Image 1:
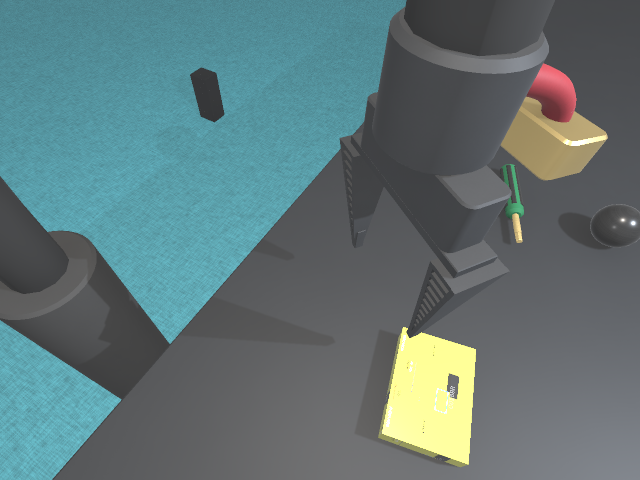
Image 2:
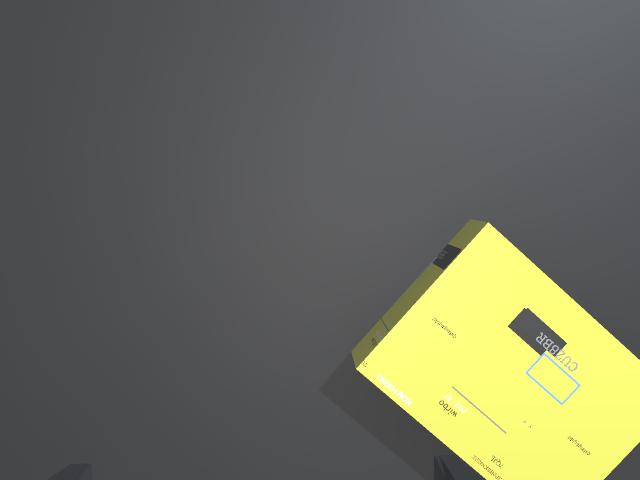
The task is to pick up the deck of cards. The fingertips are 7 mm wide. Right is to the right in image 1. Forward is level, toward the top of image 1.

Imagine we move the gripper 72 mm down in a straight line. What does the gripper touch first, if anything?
The deck of cards
